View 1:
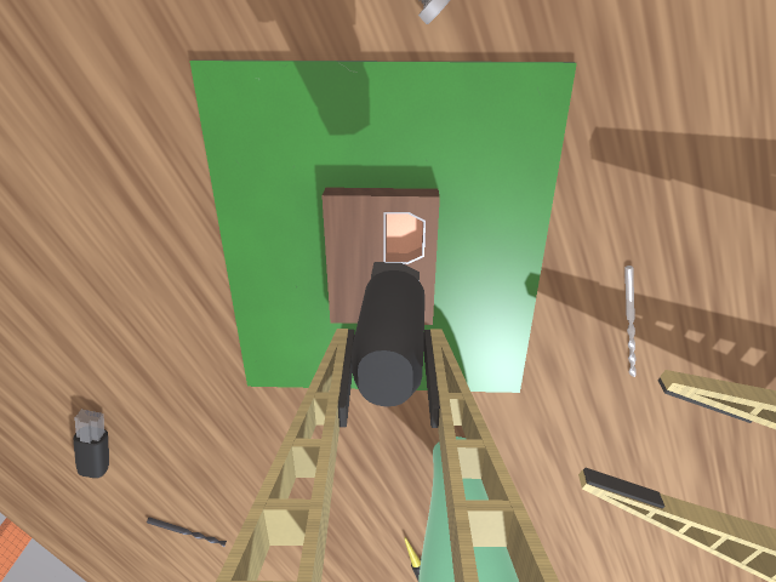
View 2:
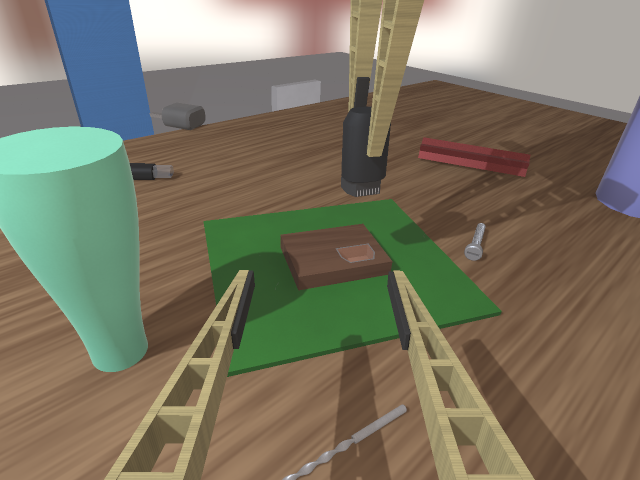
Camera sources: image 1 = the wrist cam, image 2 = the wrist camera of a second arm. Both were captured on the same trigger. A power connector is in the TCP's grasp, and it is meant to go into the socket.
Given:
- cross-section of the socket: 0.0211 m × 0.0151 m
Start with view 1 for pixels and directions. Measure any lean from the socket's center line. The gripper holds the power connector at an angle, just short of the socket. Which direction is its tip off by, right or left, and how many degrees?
Right, 3 degrees
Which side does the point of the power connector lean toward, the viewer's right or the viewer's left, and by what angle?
The viewer's right, 3°
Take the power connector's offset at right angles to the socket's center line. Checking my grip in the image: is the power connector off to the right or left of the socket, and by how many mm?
Left, 2 mm
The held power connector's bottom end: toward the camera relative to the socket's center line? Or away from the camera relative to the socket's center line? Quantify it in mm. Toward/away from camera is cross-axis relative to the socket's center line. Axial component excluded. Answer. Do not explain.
0 mm
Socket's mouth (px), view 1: (404, 238)
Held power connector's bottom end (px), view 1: (396, 290)
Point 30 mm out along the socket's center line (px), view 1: (404, 273)
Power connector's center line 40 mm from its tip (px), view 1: (386, 367)
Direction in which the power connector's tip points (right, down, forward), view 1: [0.08, -0.51, 0.86]
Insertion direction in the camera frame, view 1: [0.03, -0.49, 0.87]
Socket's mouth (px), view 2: (357, 253)
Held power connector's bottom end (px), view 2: (362, 190)
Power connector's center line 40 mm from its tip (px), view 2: (367, 119)
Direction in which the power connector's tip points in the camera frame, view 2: [-0.01, 0.85, 0.52]
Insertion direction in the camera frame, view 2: [-0.04, 0.83, 0.55]
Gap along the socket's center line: 42 mm
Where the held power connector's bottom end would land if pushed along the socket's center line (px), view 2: (355, 251)
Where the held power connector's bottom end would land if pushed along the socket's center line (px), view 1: (398, 238)
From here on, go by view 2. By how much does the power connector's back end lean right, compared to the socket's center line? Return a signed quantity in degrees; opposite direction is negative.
-2
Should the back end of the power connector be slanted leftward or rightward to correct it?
It should be slanted rightward.
